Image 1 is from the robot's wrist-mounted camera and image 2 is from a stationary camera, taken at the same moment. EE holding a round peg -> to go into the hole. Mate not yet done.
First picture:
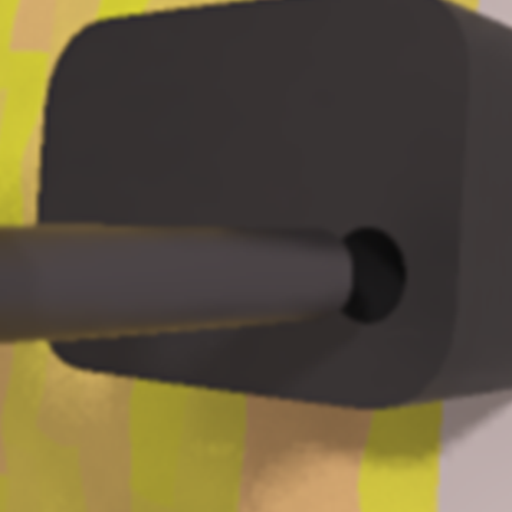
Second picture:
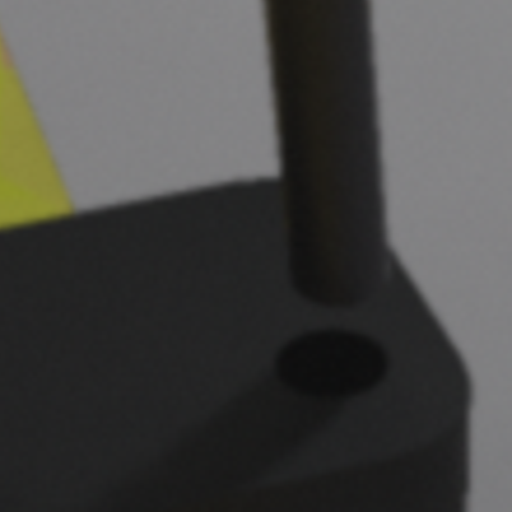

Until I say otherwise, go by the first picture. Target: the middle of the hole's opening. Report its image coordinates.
[366, 275]

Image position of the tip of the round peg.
[324, 273]

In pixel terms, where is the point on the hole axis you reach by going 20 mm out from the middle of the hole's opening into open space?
[249, 272]

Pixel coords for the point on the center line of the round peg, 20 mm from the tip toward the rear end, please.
[180, 278]

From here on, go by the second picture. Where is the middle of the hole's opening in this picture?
[331, 363]

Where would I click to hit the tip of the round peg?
[341, 282]

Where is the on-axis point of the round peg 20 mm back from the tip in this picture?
[326, 108]

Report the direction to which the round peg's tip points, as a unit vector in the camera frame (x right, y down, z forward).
[0.04, 0.77, 0.64]

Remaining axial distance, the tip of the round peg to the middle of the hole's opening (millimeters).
9.2 mm

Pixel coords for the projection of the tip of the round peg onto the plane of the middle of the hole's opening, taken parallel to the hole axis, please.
[342, 360]

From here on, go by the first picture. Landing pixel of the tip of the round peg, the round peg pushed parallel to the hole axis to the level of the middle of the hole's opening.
[374, 274]

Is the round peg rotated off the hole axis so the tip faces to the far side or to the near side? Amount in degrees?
5° to the near side

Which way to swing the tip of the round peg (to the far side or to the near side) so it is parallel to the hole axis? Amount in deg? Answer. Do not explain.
5° to the far side
